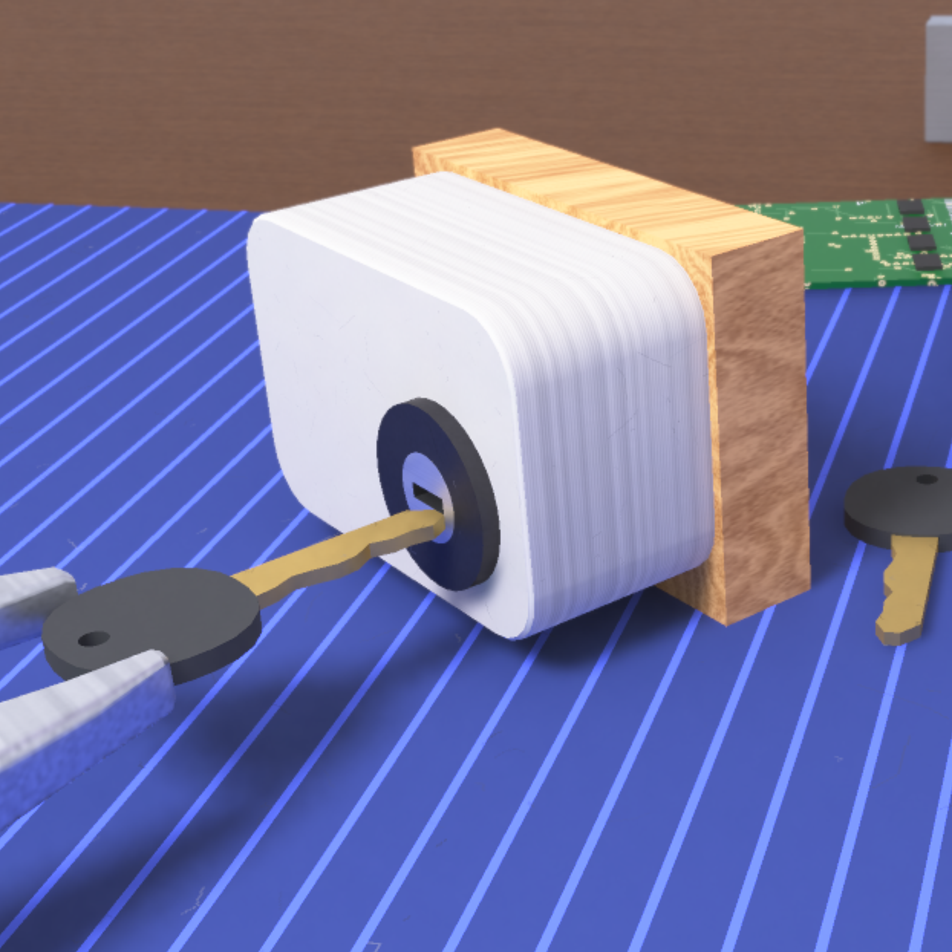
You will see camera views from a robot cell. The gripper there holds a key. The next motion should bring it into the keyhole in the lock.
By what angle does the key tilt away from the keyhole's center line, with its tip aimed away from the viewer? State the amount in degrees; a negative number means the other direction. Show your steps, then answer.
If it were straight, the key would be seen about 64° from end-on
It's seen about 62° from end-on
Its rear end leans 64 - 62 = 2° toward the viewer, so its tip points away from the viewer
Final answer: 2
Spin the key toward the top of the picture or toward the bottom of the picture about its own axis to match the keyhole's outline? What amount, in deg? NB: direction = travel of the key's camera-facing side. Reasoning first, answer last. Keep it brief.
Across its tip, its midline runs from (439, 512) to (440, 526)
Matched to the keyhole, that would run from (439, 512) to (440, 526)
So it's rolled about 0°
Final answer: 0°
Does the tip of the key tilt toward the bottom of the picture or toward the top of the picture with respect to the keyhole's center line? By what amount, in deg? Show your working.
Tip at (440, 519)
50 mm back along its center line: (120, 640)
If it were straight, that would be at (114, 636)
The difference has a component of 5.4 px toward the bottom of the picture
At about 7.63 px/mm, that's 5.4 / 7.63 = 0.7 mm
Its rear end leans asin(0.7 / 50) = 1° that way, so its tip points toward the top of the picture
Final answer: 1° up
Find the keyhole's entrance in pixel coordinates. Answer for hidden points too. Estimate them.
(428, 498)
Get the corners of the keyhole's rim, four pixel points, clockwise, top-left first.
(412, 481), (442, 499), (444, 515), (414, 497)
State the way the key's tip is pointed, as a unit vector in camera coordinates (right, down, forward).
[0.74, -0.31, 0.60]
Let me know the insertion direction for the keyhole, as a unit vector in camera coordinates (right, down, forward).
[0.76, -0.30, 0.58]
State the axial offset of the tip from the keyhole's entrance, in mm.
0.2
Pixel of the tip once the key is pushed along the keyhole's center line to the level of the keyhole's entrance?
(441, 519)
